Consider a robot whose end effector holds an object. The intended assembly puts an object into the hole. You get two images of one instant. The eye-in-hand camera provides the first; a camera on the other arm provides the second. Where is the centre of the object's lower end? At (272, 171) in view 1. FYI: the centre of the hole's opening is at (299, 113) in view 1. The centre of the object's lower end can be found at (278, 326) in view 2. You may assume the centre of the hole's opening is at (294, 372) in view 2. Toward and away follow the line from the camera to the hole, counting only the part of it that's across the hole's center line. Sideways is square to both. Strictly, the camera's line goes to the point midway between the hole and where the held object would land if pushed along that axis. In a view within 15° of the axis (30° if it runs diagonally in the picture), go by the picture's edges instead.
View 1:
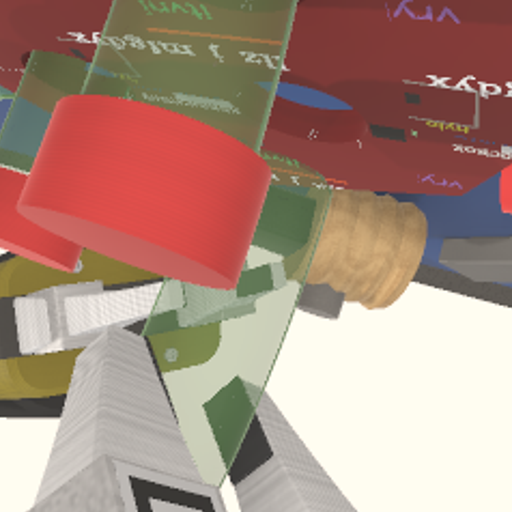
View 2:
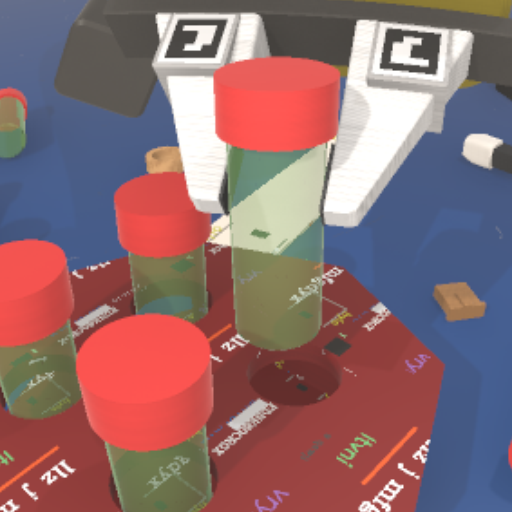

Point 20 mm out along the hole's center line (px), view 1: (265, 233)
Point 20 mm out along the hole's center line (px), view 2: (297, 306)
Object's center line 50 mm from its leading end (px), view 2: (276, 126)
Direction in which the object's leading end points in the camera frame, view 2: [-0.03, 0.74, 0.67]
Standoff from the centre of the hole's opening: 11.7 mm
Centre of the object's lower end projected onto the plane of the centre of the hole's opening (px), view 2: (277, 363)
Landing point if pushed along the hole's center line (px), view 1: (291, 99)
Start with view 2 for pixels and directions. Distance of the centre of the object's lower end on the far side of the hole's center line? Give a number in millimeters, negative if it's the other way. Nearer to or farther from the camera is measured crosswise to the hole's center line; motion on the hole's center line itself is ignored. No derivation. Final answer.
3.3
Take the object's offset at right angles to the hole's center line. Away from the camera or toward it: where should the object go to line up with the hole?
Toward it
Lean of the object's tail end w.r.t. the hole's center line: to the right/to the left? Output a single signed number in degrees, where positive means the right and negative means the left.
-2
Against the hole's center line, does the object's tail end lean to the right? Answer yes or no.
No
